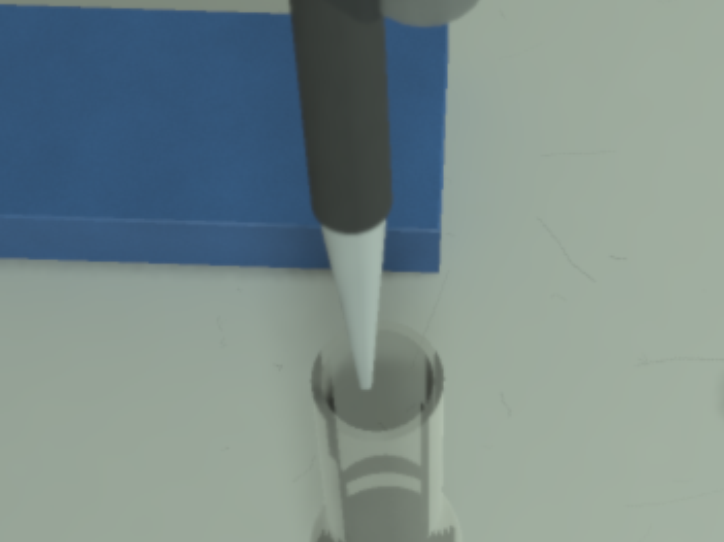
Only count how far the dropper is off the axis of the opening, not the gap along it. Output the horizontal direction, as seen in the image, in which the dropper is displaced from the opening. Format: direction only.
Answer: left
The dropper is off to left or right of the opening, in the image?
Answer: Left
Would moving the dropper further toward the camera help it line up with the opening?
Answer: No
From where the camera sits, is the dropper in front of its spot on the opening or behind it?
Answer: in front
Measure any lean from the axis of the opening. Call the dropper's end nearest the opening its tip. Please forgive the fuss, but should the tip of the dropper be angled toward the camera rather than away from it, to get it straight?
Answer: No
